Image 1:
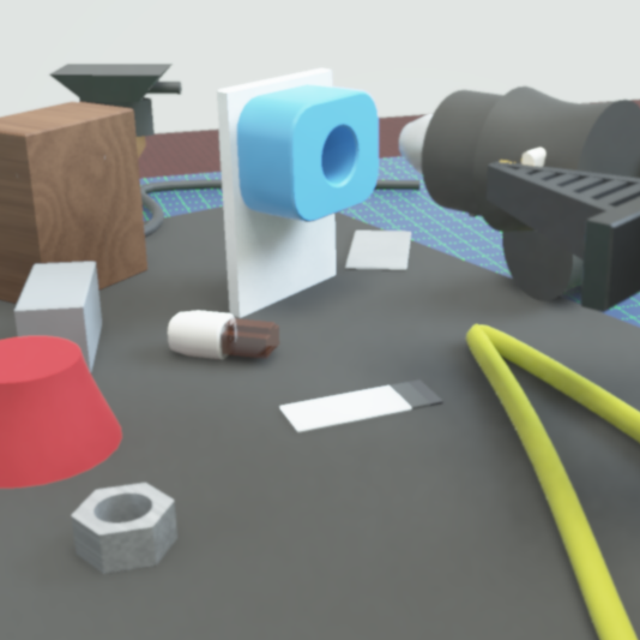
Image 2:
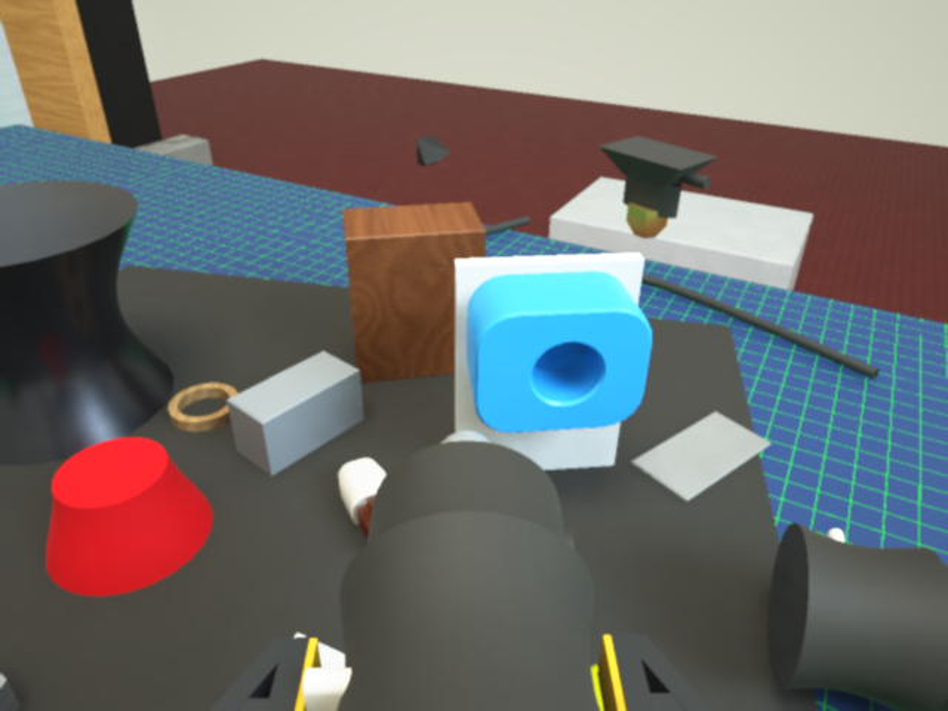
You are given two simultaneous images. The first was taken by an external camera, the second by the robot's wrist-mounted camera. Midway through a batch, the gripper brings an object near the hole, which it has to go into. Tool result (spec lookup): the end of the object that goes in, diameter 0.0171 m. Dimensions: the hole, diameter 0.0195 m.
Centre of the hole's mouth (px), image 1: [340, 155]
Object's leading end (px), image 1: [410, 141]
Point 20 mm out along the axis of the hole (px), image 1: [389, 163]
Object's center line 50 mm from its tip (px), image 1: [561, 168]
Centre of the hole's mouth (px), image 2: [567, 374]
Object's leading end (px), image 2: [466, 451]
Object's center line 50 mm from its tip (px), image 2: [468, 691]
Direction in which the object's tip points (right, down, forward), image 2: [-0.02, -0.52, 0.86]
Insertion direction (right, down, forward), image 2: [-0.12, -0.52, 0.85]
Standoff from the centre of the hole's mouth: 50.0 mm
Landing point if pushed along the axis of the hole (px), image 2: [447, 325]
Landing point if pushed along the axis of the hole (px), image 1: [274, 120]
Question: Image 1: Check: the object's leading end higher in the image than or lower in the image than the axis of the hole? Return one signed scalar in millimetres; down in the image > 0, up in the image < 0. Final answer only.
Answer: -7.7
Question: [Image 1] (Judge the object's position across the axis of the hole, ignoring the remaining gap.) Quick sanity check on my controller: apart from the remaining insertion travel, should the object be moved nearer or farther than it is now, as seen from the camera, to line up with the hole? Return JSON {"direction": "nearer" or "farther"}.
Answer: {"direction": "farther"}
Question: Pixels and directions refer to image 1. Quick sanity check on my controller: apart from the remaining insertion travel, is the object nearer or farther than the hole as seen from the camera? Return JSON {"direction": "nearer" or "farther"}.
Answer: {"direction": "nearer"}
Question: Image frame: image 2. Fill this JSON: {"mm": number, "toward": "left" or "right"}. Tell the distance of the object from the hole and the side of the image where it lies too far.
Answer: {"mm": 27.0, "toward": "left"}
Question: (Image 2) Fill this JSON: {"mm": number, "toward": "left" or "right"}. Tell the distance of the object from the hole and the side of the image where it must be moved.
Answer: {"mm": 27.0, "toward": "right"}
